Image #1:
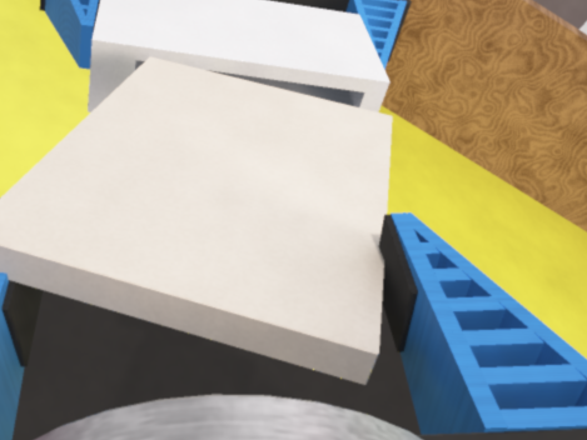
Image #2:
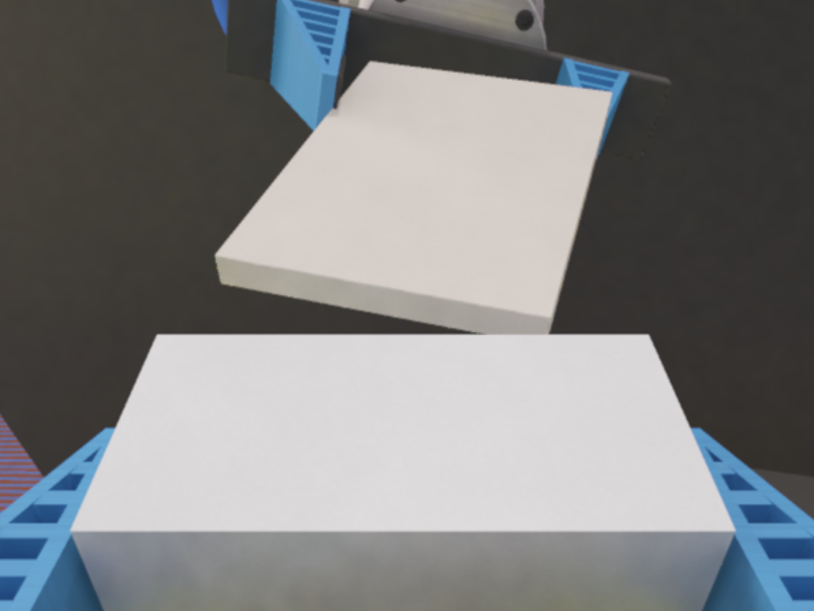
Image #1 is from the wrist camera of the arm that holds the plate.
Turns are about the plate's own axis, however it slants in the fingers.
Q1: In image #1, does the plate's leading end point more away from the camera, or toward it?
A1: Away
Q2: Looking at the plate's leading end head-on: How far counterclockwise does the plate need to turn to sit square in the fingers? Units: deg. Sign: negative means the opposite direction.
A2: -12
